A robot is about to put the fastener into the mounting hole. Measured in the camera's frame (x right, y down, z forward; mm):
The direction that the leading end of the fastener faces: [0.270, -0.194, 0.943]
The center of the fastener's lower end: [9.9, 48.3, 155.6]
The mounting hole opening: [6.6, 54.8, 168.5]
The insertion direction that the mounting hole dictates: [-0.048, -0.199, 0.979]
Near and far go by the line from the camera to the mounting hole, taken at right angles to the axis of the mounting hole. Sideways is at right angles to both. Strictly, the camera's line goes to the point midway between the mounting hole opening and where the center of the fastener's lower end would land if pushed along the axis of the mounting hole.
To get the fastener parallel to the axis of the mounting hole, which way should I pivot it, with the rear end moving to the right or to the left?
right
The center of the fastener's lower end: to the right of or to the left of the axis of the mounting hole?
right
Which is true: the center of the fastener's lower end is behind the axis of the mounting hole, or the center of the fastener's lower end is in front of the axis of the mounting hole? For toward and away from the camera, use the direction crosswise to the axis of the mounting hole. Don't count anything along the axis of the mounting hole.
in front
